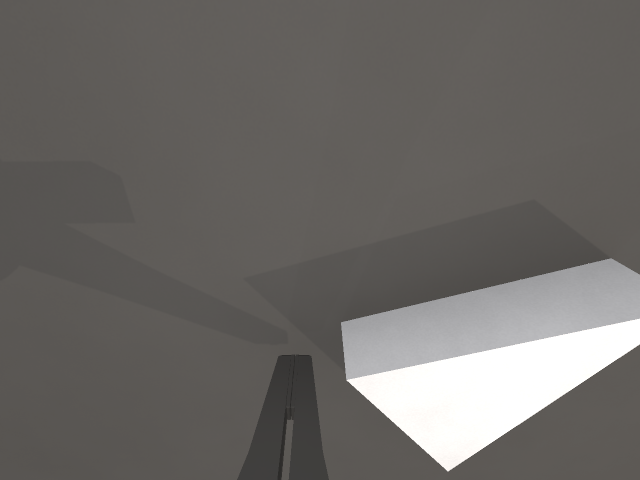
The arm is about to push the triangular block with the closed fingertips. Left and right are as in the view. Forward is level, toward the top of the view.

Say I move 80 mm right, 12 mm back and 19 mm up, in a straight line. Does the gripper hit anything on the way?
Yes.
